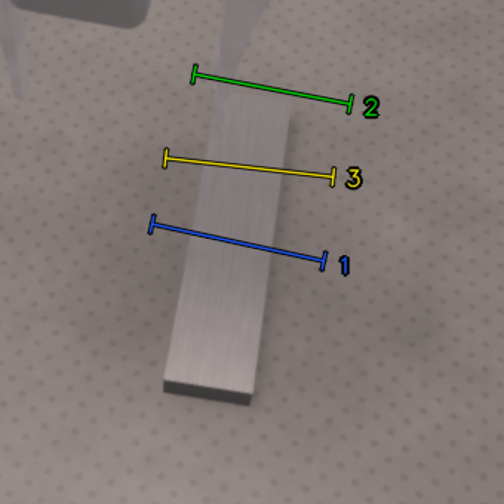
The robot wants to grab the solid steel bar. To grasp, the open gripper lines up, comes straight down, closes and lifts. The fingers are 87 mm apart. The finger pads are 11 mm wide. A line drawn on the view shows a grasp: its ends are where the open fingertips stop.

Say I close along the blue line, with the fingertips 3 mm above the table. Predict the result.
It's held firmly, and lifts cleanly.
